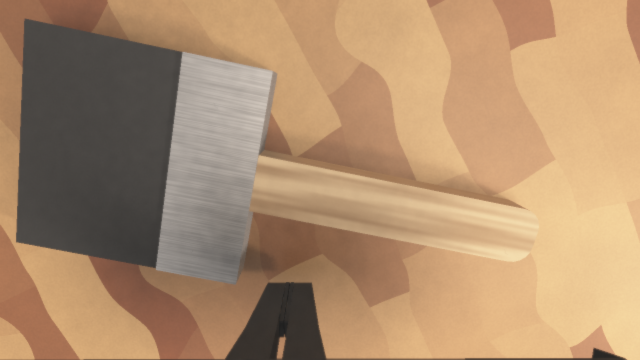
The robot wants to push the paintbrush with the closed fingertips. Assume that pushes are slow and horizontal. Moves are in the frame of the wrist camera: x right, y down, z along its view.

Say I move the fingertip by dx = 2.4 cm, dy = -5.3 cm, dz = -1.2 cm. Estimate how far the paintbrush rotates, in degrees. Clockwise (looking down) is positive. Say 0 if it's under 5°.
-26
